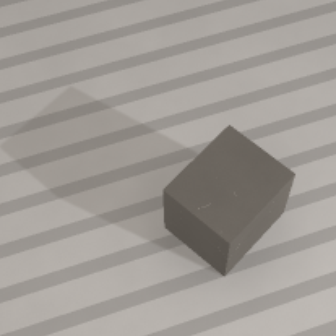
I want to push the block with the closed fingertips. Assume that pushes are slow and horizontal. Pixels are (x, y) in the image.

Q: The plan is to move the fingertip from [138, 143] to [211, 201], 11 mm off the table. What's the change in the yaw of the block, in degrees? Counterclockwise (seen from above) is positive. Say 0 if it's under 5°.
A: 0
